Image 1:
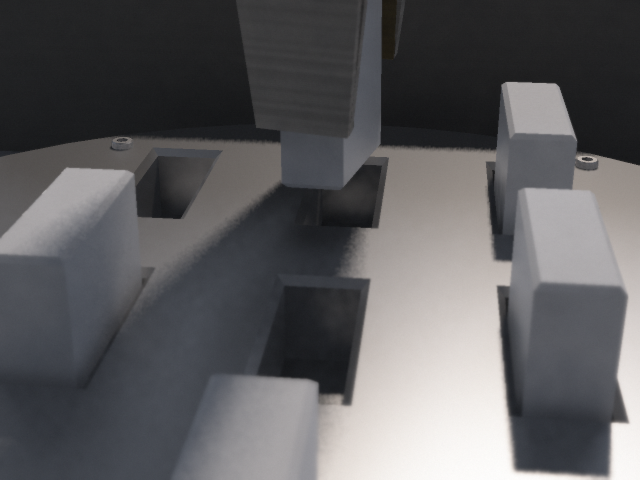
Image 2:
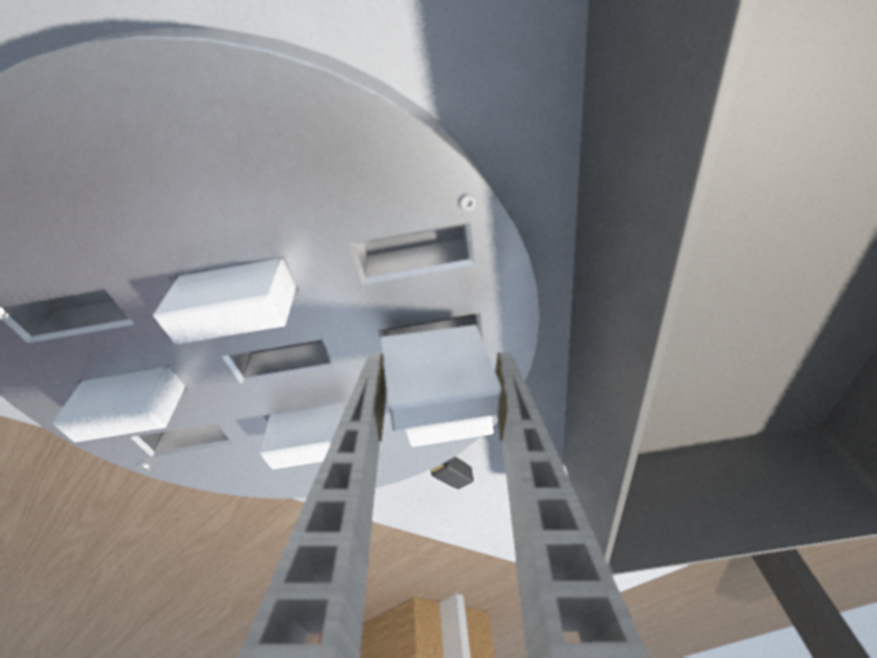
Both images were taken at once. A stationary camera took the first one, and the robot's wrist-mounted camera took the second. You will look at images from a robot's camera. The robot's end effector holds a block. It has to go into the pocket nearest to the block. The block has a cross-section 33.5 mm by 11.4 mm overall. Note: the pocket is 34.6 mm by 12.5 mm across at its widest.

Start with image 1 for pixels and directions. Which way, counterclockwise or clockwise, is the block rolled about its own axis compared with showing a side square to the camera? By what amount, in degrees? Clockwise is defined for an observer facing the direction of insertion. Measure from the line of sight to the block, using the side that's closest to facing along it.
14 degrees clockwise
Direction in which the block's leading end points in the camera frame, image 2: [-0.18, -0.62, 0.77]
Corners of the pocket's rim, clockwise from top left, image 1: [322, 156], [382, 159], [371, 225], [302, 221]
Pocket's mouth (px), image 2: [431, 336]
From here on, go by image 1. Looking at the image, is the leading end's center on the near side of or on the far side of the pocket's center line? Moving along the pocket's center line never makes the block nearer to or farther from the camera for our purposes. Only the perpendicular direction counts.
Near side
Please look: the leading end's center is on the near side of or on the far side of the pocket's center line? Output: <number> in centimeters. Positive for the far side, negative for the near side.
-0.1
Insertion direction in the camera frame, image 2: [-0.08, -0.65, 0.75]
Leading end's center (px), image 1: [334, 166]
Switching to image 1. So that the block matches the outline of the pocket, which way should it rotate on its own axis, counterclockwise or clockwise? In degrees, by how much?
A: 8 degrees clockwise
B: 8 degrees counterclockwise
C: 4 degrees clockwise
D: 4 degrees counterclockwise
B
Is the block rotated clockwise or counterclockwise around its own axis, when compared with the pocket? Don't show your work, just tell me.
Clockwise
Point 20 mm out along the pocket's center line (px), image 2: [436, 376]
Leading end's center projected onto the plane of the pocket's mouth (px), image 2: [428, 333]
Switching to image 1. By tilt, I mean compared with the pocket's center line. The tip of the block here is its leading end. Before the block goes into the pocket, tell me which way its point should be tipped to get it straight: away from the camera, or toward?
Away
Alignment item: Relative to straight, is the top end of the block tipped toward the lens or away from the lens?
The top end is tipped 6° away from the lens.
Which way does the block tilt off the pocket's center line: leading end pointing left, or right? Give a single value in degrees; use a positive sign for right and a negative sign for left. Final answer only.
1
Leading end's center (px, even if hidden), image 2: [429, 342]
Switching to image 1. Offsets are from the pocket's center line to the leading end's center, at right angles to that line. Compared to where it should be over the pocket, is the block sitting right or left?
left
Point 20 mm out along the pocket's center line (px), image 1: [346, 89]
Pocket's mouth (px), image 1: [344, 188]
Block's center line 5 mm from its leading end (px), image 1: [334, 141]
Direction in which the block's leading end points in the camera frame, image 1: [0.01, 0.95, 0.31]
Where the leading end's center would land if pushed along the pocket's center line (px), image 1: [334, 189]
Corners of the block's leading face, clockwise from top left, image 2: [383, 337], [473, 326], [472, 346], [386, 357]
